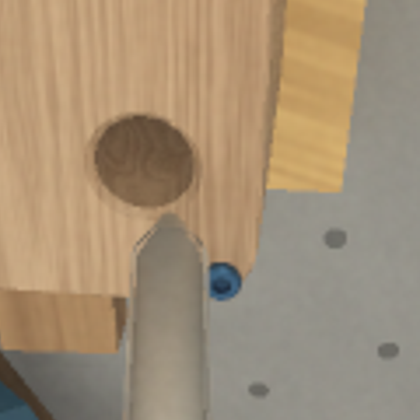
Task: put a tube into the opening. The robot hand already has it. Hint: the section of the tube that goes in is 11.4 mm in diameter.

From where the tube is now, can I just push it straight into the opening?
No. Swing the tube's rear end 7° to the left, pivoting on its tip. Move the tube 6 mm to the left and 7 mm nearer to the camera. Then push it straight in.

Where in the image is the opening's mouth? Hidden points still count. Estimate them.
(143, 168)

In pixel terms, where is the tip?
(169, 220)

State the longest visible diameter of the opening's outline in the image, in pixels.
102 px

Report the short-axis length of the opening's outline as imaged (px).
90 px

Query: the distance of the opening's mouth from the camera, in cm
16.5 cm

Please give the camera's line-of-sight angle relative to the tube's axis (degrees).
33°

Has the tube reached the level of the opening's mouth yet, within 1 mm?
yes

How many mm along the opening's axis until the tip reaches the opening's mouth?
0 mm

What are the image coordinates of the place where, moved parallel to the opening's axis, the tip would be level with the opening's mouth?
(170, 219)

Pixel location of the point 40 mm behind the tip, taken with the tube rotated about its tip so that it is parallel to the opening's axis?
(129, 396)
